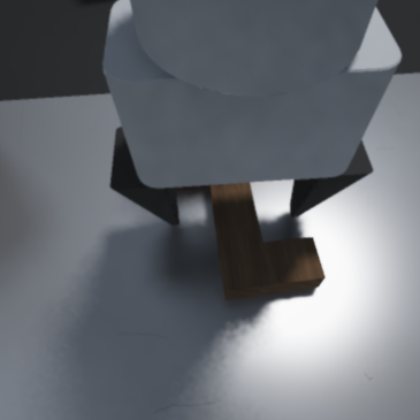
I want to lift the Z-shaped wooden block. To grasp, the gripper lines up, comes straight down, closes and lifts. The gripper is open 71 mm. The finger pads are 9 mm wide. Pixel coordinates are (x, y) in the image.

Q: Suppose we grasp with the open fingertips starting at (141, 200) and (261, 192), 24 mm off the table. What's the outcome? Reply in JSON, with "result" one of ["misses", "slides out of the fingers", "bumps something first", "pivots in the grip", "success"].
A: {"result": "misses"}
